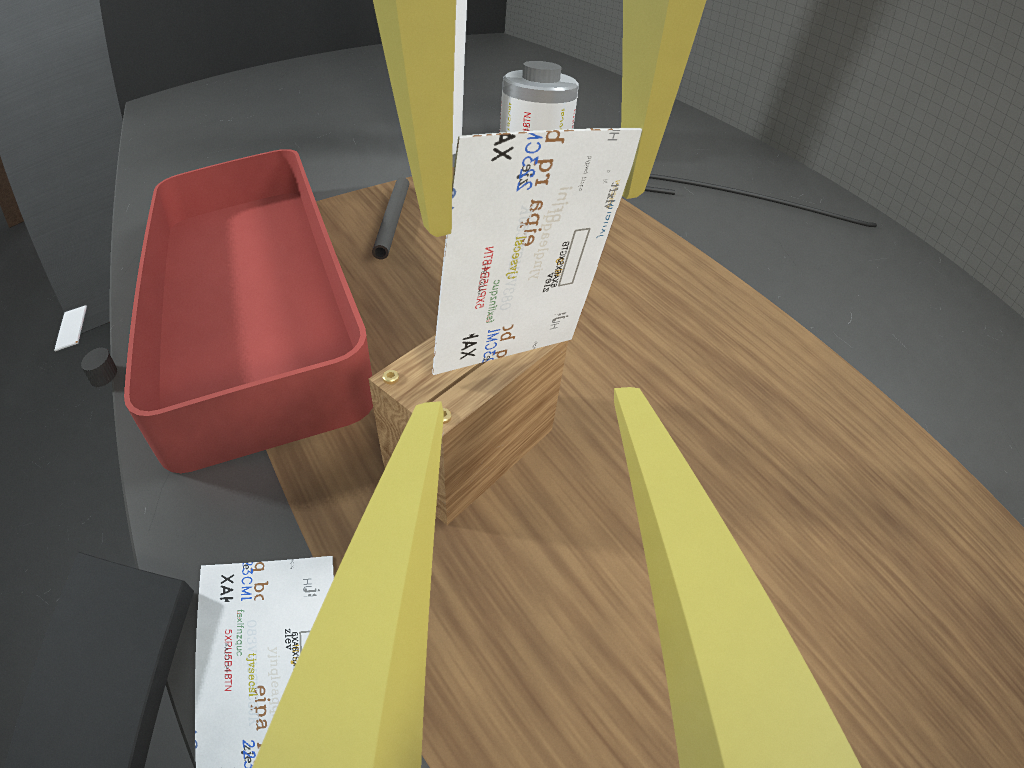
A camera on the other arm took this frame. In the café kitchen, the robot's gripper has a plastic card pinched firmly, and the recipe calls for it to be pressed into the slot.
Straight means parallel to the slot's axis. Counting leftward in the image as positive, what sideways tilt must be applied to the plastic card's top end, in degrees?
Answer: 6°
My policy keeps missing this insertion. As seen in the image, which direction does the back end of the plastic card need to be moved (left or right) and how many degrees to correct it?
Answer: Left, 6 degrees
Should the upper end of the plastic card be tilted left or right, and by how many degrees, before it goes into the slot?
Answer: Left, 6 degrees
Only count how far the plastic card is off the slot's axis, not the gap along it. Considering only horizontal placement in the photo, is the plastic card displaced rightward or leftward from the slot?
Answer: It's displaced rightward.
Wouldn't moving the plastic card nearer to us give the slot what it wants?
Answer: Yes
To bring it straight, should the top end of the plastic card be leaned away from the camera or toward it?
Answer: Lean it 5 degrees away from the camera.
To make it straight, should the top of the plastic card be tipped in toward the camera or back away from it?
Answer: It should be tipped 5 degrees back away from the camera.
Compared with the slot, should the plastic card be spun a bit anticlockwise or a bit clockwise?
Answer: anticlockwise
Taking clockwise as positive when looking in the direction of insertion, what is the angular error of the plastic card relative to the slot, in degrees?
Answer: 23°
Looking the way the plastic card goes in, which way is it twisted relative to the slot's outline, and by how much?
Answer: Clockwise, 23°
